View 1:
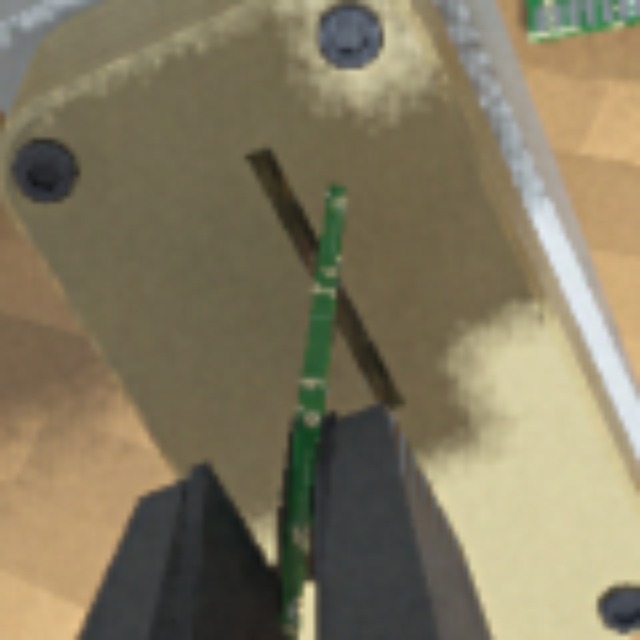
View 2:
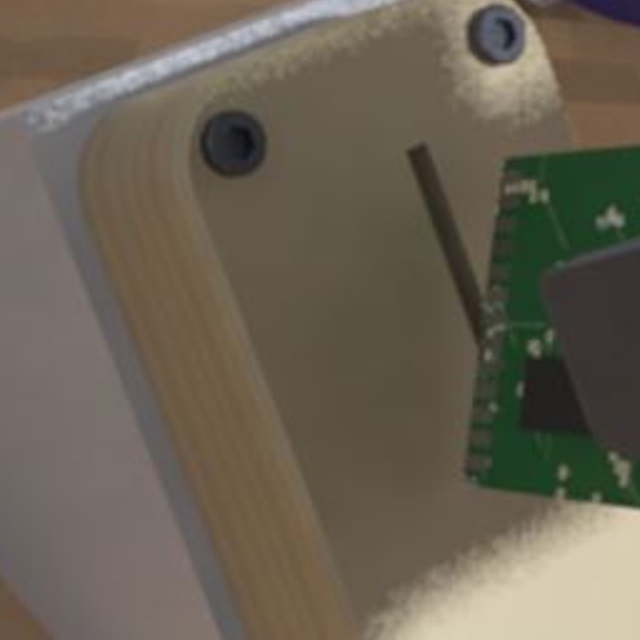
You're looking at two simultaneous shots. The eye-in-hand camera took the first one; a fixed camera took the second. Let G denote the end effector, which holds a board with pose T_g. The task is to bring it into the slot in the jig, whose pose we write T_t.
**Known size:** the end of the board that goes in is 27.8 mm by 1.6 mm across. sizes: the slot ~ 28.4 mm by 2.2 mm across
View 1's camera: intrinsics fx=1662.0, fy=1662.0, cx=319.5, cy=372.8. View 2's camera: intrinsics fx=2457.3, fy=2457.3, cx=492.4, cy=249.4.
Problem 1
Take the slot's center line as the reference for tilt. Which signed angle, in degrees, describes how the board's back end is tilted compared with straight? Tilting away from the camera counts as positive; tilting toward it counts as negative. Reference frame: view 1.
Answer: +3°
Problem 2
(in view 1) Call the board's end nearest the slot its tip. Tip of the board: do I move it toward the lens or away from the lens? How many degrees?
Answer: Away from the lens, 3°
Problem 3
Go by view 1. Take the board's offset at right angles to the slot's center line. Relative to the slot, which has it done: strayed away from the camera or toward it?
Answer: away
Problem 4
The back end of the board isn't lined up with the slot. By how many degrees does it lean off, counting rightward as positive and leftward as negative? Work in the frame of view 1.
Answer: -4°
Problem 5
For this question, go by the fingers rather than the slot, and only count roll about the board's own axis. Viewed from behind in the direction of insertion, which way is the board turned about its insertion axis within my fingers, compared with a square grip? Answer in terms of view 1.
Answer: Clockwise
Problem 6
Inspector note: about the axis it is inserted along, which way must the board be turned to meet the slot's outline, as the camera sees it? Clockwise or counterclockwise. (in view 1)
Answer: counterclockwise
